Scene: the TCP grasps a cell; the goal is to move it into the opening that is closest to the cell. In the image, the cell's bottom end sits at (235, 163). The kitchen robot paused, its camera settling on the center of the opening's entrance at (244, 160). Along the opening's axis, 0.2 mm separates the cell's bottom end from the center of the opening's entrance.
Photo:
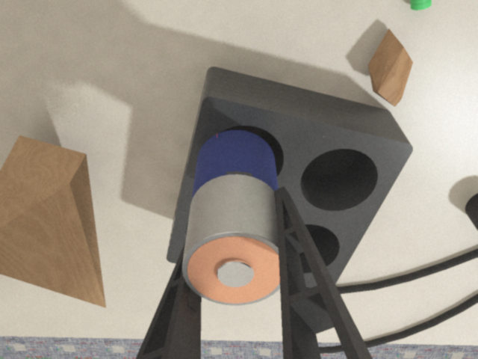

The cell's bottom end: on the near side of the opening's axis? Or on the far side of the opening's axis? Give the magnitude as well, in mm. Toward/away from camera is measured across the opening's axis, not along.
far side, 1 mm

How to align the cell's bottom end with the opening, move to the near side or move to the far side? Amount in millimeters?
near side, 1 mm

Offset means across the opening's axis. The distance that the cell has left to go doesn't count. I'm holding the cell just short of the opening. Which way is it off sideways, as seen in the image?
Left.

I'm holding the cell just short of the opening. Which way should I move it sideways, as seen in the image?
Right.

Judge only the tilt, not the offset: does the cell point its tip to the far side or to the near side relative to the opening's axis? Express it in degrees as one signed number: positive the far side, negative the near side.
0
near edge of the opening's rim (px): (244, 125)
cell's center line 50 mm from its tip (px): (235, 247)
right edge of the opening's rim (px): (283, 160)
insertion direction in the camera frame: [0.00, -0.58, 0.81]
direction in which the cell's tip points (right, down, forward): [0.00, -0.58, 0.81]
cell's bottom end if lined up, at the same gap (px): (244, 160)
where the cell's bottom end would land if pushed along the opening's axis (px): (235, 163)
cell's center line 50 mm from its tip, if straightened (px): (235, 247)
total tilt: 0 degrees
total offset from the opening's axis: 4 mm
